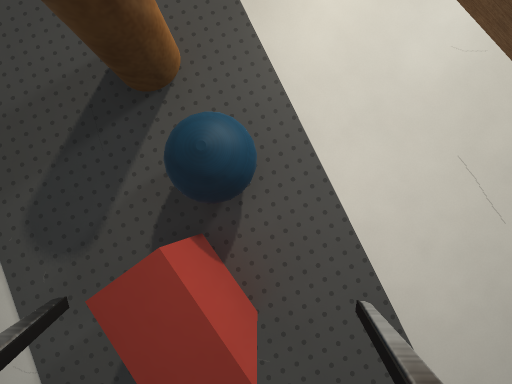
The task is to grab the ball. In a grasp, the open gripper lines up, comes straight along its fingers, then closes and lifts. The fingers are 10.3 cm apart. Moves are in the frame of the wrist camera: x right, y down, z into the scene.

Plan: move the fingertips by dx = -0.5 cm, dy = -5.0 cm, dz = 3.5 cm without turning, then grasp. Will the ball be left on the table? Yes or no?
No

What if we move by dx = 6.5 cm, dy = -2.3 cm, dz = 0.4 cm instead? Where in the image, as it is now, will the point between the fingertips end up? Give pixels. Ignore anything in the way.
(386, 237)

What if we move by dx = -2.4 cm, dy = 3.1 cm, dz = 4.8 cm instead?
(186, 317)

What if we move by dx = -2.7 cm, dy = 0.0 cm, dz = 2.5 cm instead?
(163, 277)
